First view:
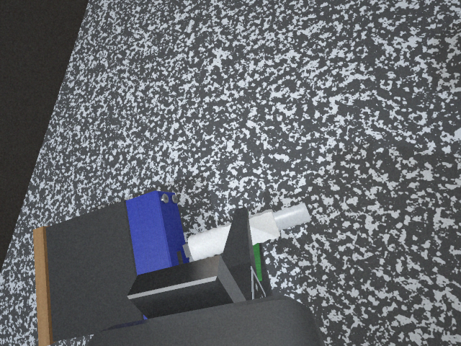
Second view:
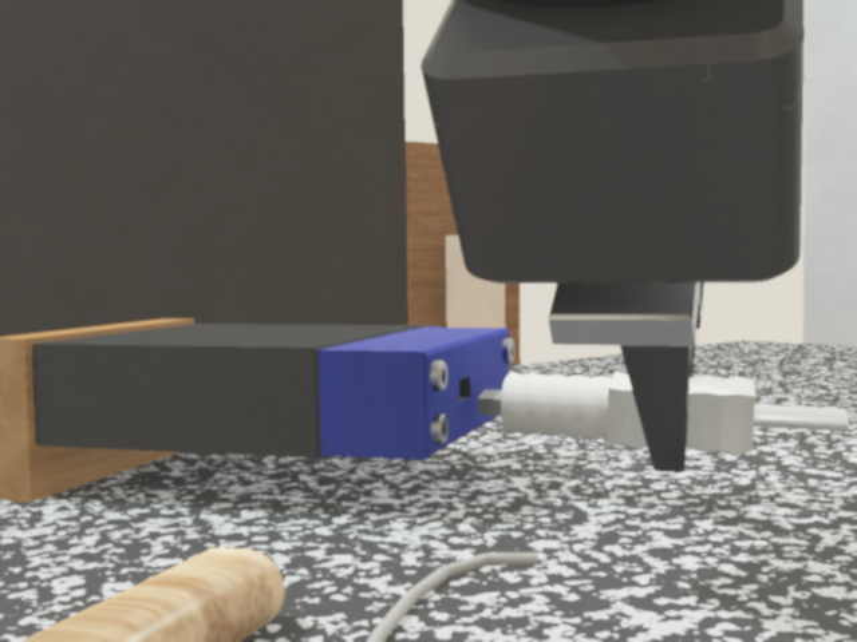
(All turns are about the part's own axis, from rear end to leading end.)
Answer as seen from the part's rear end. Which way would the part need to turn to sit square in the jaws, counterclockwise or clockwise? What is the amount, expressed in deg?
30° counterclockwise
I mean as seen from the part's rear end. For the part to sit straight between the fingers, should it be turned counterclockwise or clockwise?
counterclockwise
